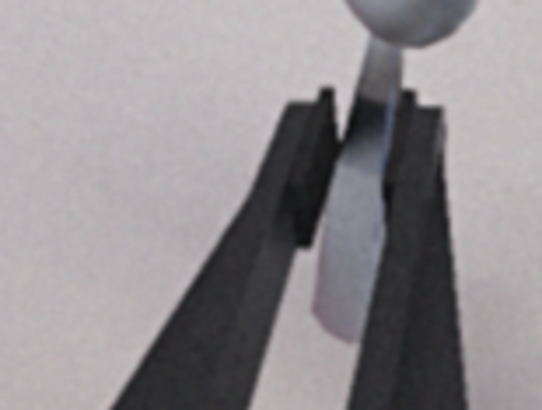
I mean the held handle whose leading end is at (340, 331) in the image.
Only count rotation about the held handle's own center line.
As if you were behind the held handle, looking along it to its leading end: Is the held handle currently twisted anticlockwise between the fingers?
No
